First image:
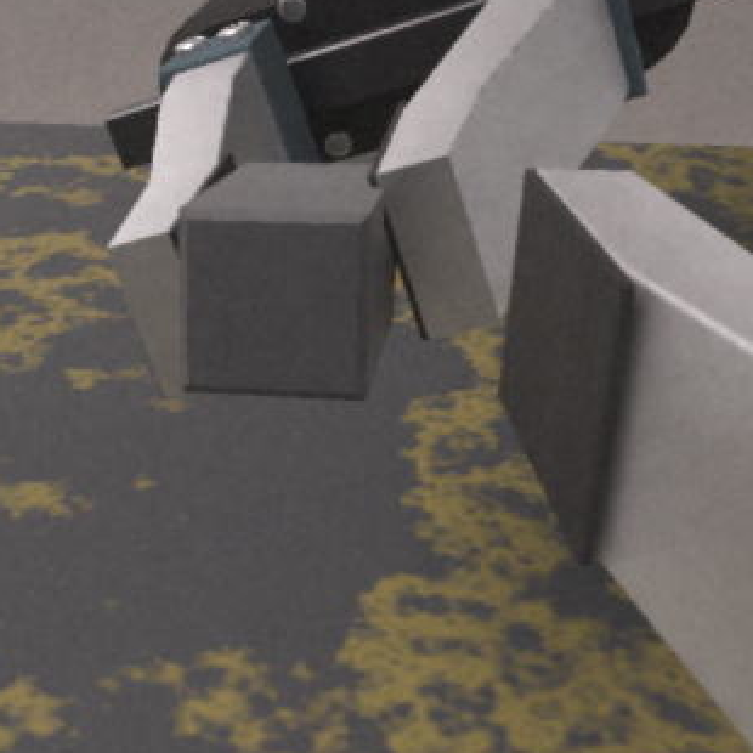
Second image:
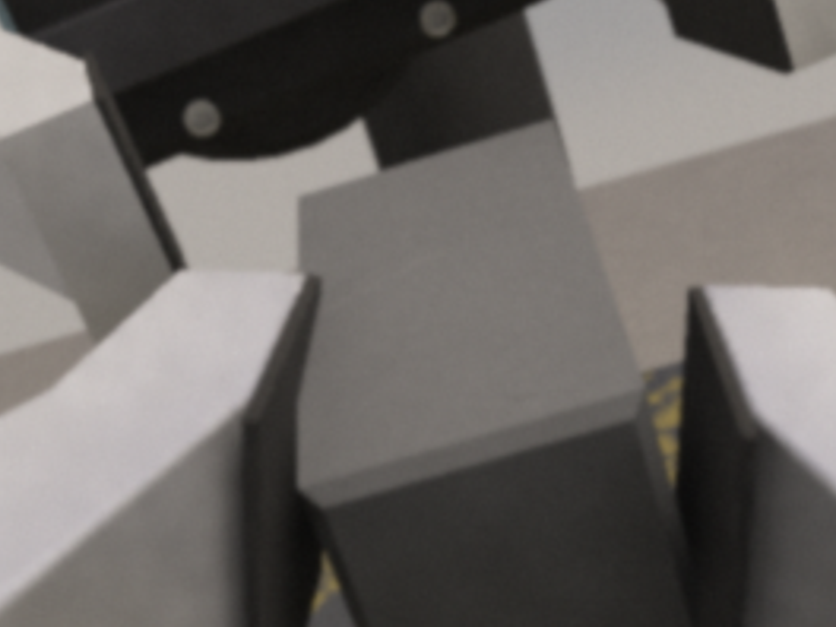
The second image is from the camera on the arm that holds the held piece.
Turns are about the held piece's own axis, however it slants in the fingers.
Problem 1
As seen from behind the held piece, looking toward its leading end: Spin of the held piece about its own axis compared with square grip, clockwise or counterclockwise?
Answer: Counterclockwise
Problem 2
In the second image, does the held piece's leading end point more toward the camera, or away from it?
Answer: Away
